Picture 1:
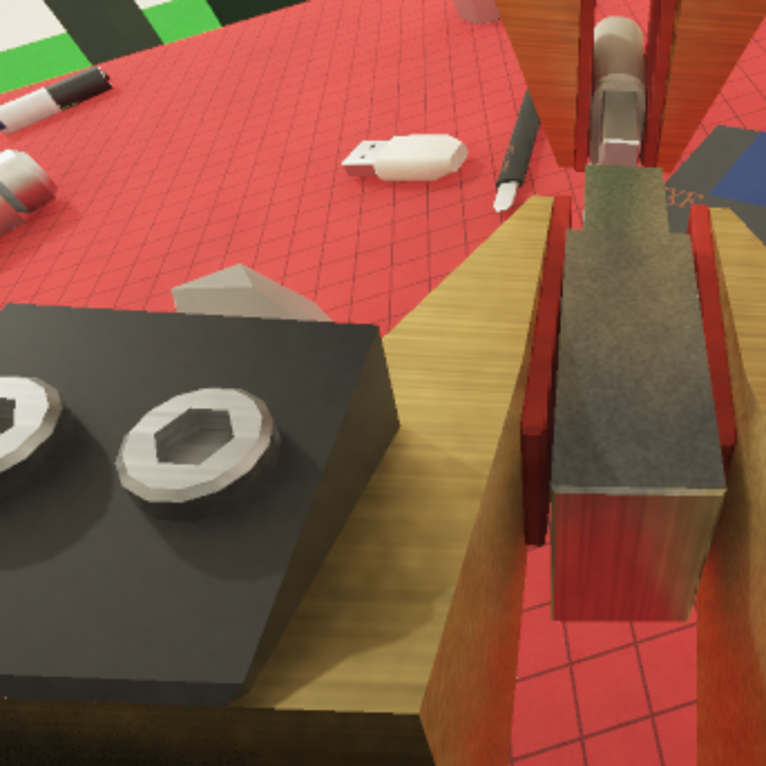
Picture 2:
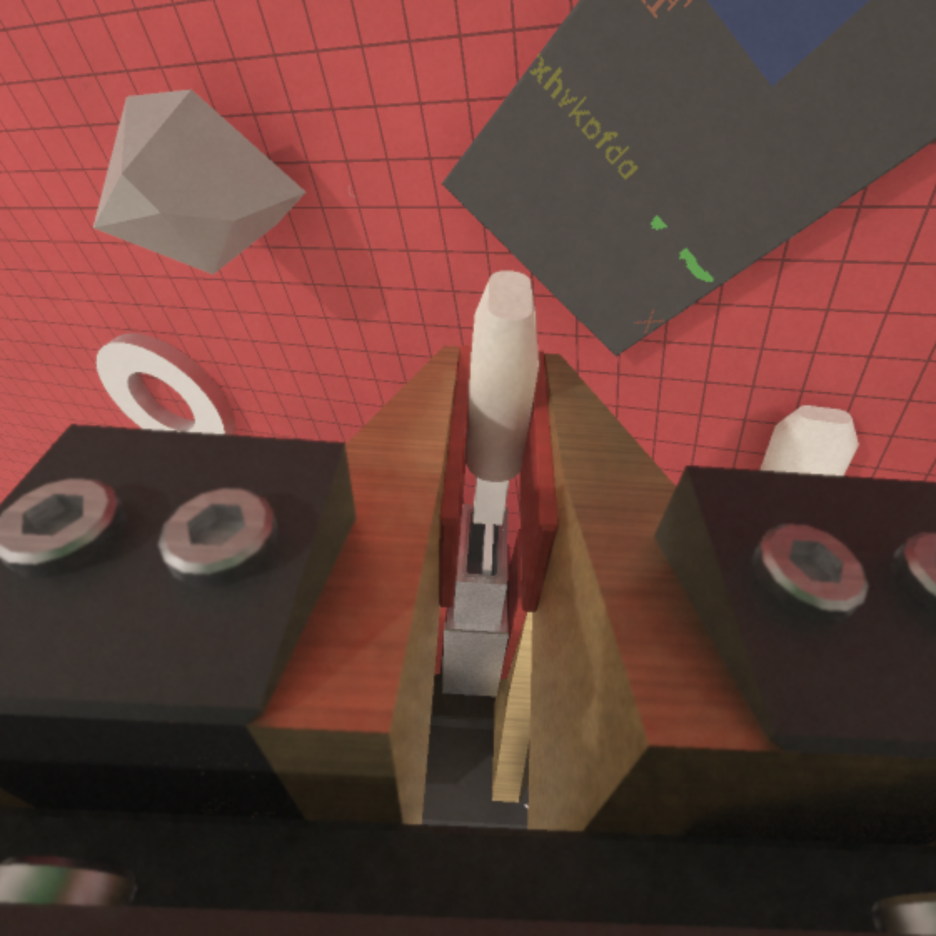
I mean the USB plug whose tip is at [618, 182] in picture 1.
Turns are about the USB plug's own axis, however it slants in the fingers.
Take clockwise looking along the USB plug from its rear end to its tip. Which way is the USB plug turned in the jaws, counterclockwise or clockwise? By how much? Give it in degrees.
0°

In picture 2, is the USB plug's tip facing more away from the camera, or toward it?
Away
